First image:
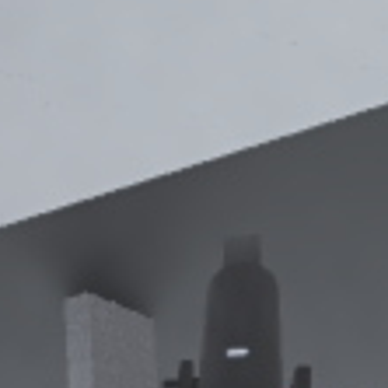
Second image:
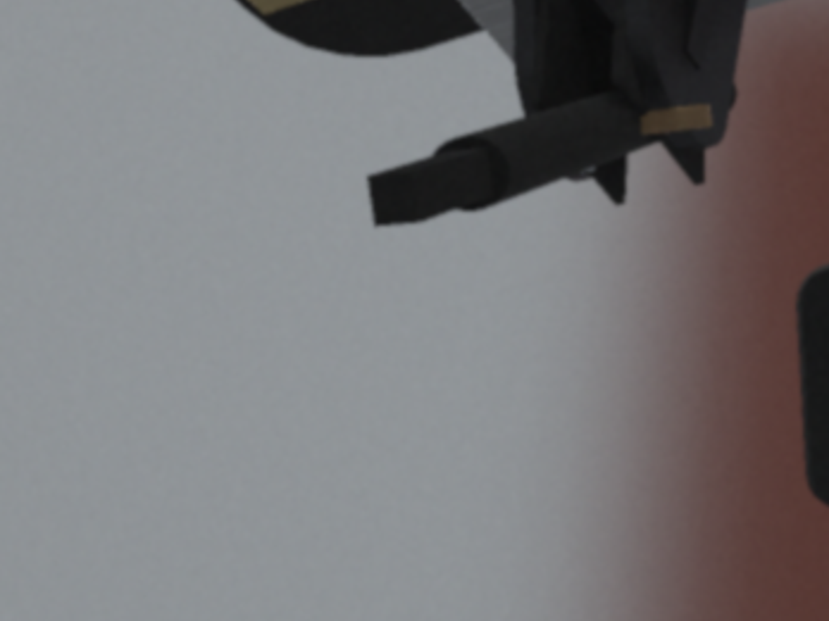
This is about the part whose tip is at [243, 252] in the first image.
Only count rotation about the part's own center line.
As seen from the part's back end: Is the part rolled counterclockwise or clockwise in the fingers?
Counterclockwise
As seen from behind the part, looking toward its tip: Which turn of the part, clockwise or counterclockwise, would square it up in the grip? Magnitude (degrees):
Clockwise, 9°
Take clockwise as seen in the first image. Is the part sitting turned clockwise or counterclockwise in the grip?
Counterclockwise
